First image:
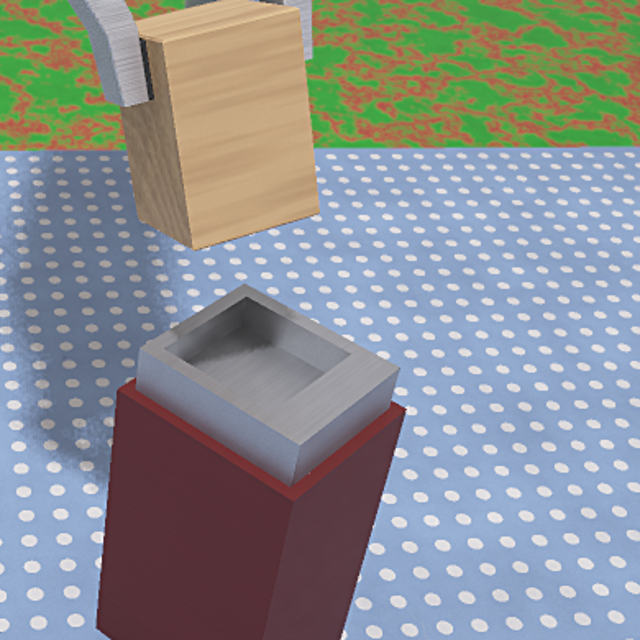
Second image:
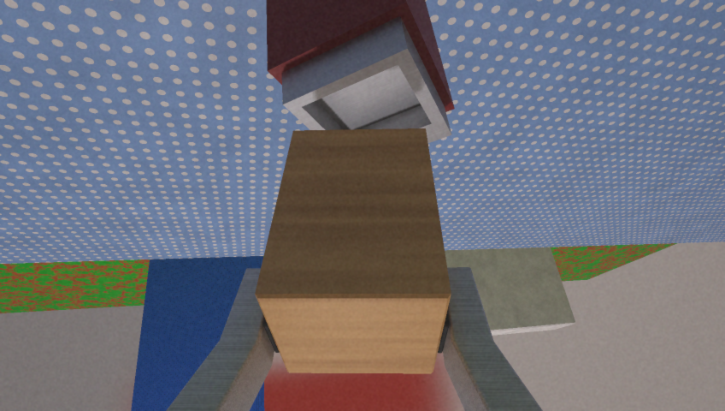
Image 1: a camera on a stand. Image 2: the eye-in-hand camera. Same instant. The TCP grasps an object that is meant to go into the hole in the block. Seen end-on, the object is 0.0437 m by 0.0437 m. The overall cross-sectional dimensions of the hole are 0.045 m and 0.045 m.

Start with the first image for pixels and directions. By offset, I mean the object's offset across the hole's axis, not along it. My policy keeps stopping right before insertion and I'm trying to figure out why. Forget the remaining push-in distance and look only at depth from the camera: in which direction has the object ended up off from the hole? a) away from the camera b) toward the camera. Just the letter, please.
a
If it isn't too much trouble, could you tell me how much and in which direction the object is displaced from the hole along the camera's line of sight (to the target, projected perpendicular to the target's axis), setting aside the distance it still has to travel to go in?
11 mm away from the camera
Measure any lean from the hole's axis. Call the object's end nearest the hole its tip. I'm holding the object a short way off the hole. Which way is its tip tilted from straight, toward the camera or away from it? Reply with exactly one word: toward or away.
toward
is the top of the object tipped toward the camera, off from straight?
no
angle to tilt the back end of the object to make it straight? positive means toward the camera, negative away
+11.9°
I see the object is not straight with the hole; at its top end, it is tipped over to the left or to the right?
It is tipped to the left.
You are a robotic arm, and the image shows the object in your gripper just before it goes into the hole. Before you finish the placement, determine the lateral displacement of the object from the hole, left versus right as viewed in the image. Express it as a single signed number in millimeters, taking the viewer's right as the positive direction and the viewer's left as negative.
-17 mm
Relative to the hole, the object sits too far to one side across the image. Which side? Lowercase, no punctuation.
left
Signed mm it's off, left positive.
17 mm
